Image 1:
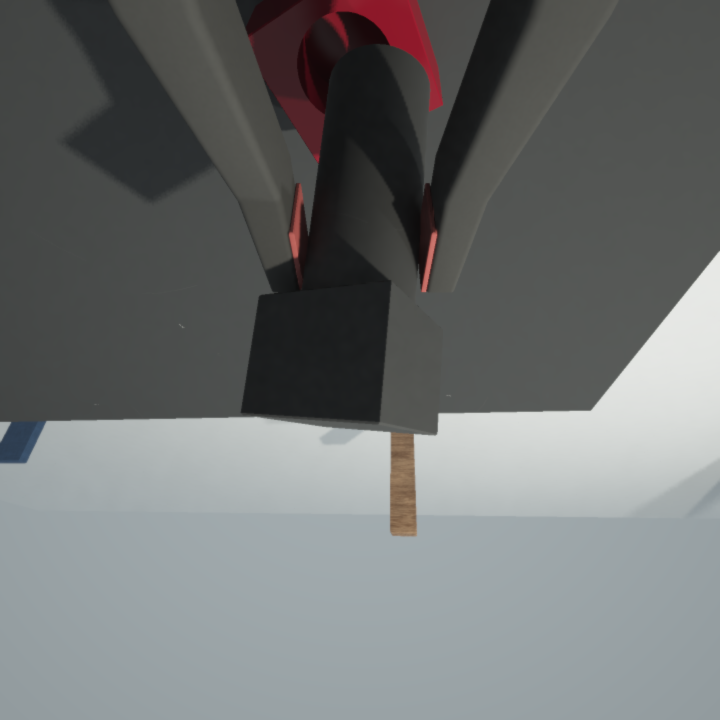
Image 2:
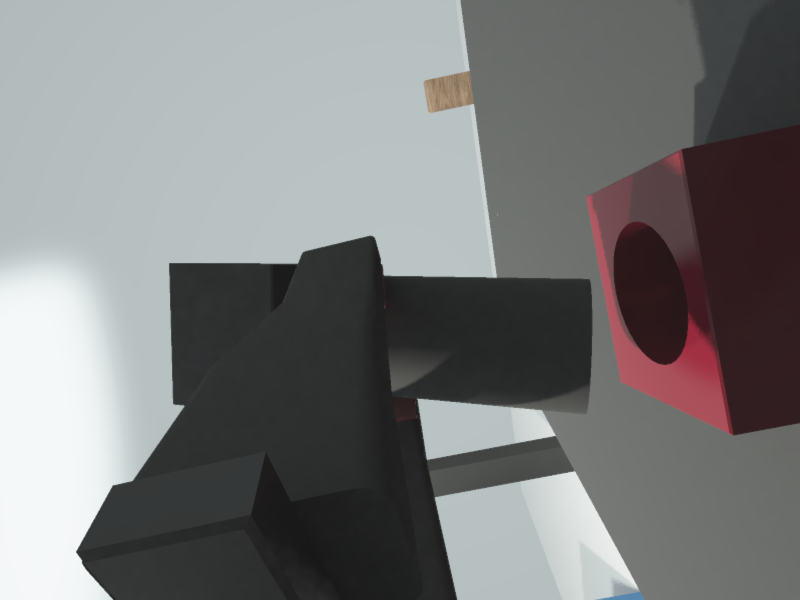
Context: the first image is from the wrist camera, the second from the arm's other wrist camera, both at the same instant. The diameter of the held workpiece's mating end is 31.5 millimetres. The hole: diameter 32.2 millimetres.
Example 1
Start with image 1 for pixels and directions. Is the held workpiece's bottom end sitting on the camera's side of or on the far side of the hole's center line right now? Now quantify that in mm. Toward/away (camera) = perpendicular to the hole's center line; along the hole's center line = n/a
Camera's side, 1 mm
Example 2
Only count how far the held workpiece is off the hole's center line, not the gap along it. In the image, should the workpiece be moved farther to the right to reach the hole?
No
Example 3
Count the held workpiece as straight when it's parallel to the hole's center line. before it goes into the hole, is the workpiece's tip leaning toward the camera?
yes
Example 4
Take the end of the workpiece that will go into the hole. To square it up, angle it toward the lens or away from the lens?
Away from the lens
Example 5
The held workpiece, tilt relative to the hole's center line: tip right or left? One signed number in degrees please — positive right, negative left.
1.7
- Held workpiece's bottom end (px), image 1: [379, 92]
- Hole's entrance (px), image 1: [345, 71]
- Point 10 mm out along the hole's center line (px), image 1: [344, 86]
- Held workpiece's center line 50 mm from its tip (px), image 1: [364, 238]
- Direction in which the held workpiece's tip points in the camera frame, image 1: [0.09, -0.97, 0.21]
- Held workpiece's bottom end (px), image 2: [586, 346]
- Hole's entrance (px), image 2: [645, 293]
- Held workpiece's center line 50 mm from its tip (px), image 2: [385, 335]
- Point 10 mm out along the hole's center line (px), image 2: [600, 302]
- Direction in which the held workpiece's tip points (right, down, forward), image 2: [0.95, 0.03, -0.30]
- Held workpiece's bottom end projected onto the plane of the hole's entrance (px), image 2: [643, 335]
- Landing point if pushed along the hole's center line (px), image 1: [380, 72]
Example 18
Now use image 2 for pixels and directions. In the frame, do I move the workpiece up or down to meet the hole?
up
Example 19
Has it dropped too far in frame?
Yes
